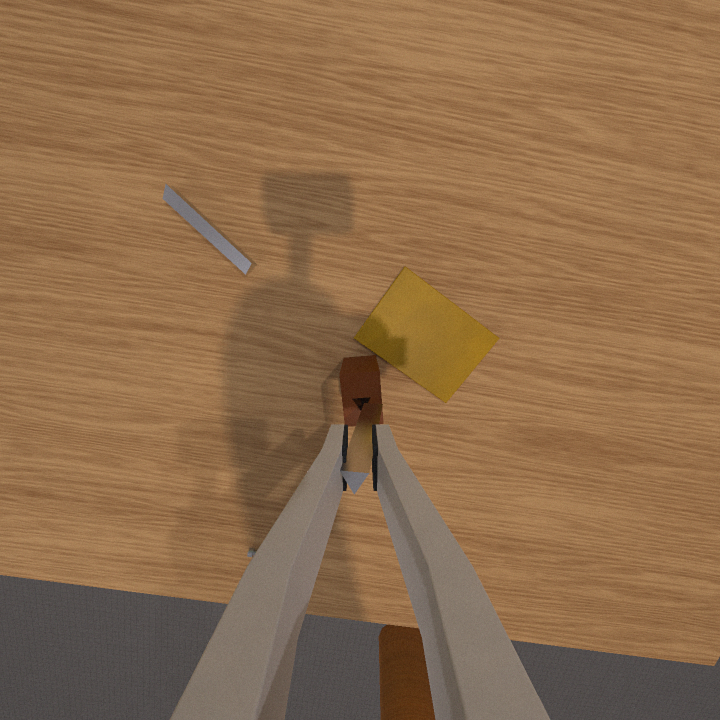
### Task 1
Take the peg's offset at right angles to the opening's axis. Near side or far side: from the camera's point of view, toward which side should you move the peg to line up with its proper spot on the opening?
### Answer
Near side
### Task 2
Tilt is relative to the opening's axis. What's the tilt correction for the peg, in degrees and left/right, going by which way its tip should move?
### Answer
8° left
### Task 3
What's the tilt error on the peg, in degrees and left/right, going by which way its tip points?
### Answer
8° right
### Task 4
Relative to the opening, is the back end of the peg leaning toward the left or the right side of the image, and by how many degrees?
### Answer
Toward the left side, 8 degrees
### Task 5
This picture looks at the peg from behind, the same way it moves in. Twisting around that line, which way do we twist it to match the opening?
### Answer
Counterclockwise.
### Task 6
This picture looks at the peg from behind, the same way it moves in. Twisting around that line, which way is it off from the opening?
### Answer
Clockwise.
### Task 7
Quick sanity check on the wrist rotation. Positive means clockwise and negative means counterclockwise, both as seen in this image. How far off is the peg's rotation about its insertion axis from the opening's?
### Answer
5°
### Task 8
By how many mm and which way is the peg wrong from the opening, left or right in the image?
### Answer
8 mm right
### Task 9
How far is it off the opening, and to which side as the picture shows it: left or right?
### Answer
8 mm to the right
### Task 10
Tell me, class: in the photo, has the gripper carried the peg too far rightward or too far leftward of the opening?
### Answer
It has carried it too far rightward.
